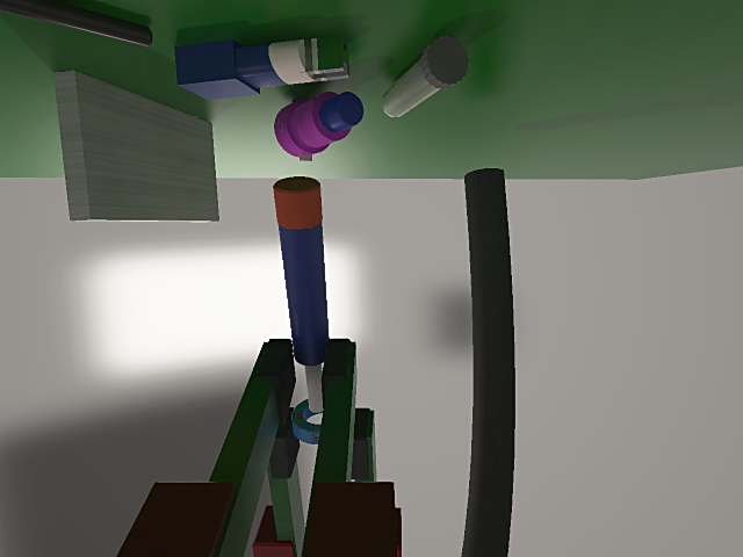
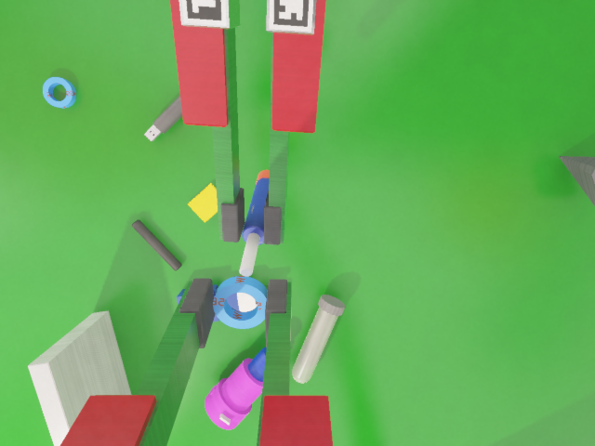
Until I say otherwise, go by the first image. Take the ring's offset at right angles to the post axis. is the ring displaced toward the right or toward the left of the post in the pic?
toward the right
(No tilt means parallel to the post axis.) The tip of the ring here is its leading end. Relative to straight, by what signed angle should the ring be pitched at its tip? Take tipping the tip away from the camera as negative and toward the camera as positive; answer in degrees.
+11°
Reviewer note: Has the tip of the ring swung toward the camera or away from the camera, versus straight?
The tip has swung 11° away from the camera.
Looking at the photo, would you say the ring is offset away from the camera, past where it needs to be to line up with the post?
Yes
